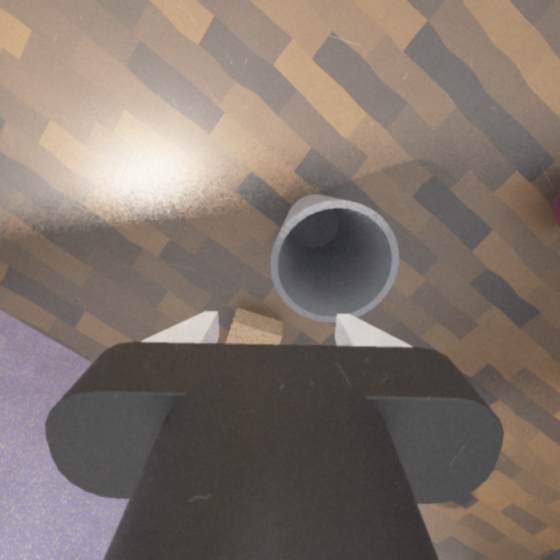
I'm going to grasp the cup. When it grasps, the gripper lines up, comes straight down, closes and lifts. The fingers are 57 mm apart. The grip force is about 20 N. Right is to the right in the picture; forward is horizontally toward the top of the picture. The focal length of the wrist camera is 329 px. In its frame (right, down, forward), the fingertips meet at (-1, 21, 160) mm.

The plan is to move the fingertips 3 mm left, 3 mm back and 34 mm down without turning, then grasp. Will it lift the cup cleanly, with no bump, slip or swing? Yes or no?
No
